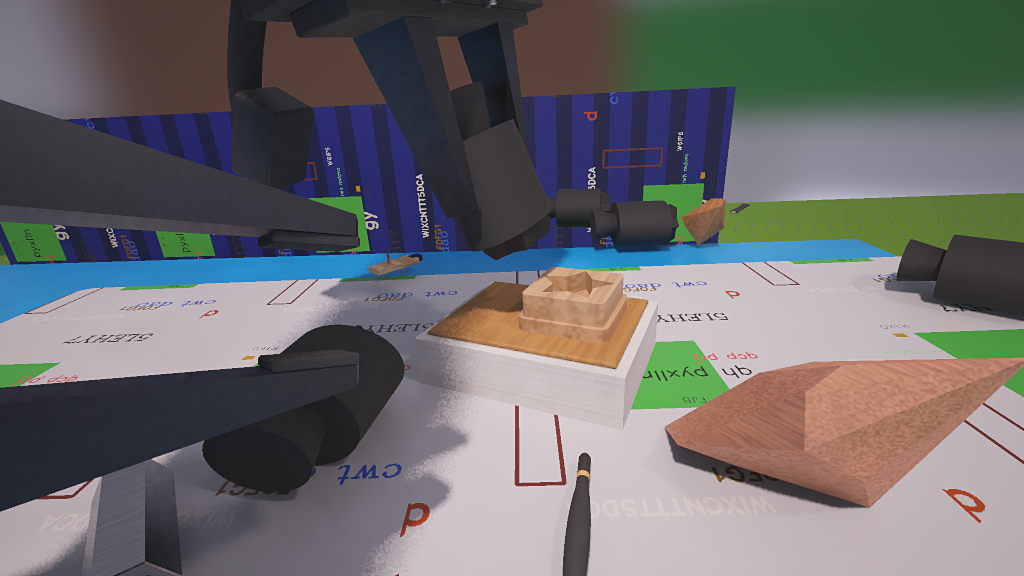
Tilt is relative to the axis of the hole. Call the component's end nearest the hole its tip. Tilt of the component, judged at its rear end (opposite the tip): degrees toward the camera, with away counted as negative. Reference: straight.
-2°
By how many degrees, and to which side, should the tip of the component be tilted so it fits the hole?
22° to the left
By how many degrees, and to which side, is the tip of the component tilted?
22° to the right
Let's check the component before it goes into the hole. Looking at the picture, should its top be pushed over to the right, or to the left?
Right
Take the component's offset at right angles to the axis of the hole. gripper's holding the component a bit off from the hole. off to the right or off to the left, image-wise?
to the left
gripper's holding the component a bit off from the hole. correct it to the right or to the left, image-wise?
to the right
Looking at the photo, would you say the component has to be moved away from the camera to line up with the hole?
No
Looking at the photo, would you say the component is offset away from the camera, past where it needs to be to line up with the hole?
Yes
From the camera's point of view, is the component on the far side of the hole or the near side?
The far side
